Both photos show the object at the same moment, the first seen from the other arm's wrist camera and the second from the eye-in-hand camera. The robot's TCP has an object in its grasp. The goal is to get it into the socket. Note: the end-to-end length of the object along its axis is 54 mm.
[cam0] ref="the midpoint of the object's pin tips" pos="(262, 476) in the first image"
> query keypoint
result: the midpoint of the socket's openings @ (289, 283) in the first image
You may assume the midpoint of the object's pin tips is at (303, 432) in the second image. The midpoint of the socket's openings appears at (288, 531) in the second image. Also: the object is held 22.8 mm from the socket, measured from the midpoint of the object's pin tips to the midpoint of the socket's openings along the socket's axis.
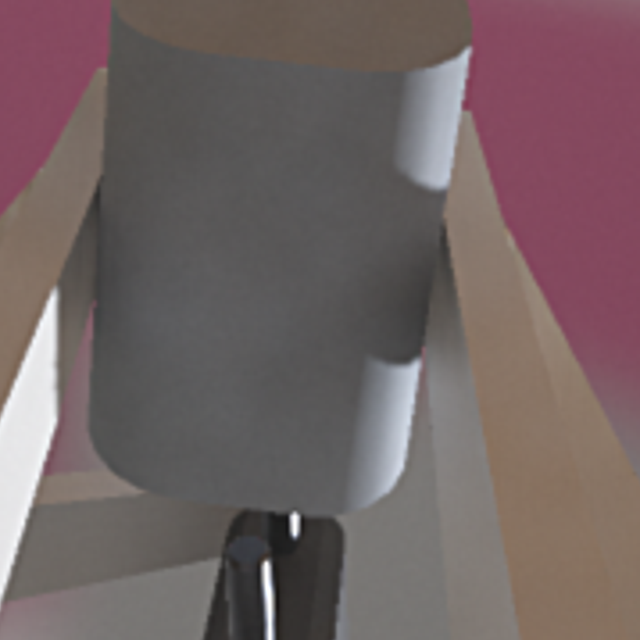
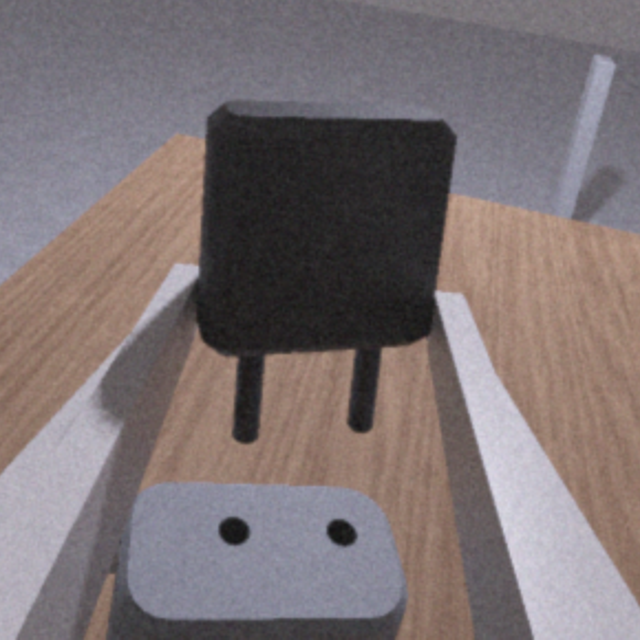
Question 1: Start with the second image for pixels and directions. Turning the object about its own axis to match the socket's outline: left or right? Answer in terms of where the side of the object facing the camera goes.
left
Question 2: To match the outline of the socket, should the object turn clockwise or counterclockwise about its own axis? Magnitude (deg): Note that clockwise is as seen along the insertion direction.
5° clockwise
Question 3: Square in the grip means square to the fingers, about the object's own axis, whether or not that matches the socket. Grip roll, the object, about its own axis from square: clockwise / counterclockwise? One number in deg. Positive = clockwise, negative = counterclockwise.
-18
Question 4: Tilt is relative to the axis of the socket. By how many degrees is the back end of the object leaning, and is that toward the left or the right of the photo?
7°, toward the left.
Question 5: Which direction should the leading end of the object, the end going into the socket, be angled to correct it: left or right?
left
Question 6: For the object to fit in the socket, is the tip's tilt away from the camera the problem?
No
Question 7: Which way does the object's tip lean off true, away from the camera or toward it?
Toward
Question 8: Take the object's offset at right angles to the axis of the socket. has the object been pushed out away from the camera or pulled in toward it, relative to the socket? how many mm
pulled in toward the camera, 1.1 mm
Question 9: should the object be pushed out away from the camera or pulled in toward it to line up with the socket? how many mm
pushed out away from the camera, 1.1 mm
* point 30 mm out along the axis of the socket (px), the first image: (262, 514)
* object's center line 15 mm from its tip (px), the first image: (267, 597)
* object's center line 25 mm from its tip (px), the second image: (317, 290)
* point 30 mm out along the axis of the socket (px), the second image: (323, 395)
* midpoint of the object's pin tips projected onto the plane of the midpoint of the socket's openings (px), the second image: (278, 534)
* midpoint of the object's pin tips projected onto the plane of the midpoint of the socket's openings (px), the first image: (283, 296)
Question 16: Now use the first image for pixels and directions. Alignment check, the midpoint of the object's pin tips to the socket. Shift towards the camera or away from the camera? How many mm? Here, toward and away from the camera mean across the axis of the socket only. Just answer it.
1.9 mm away
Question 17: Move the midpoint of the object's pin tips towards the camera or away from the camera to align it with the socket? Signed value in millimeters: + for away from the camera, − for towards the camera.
1.9
